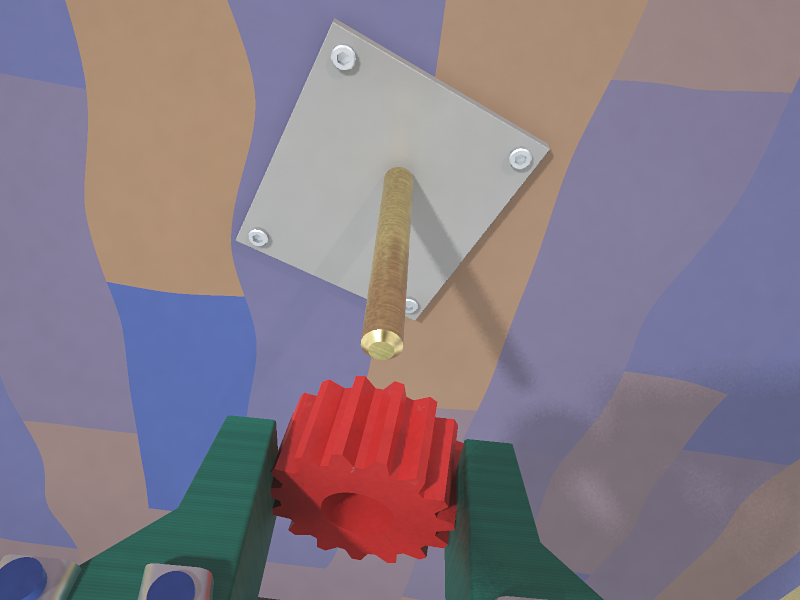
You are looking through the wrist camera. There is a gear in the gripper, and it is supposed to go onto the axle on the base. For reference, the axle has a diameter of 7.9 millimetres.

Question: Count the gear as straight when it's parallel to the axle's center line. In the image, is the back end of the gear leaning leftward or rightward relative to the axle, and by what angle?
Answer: Leftward, 7°

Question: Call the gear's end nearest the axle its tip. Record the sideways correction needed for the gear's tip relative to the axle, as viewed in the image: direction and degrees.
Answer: Left, 7°

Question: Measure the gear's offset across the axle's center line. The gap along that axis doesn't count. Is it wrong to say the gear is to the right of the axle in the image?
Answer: No

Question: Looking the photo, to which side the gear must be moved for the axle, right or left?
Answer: Left
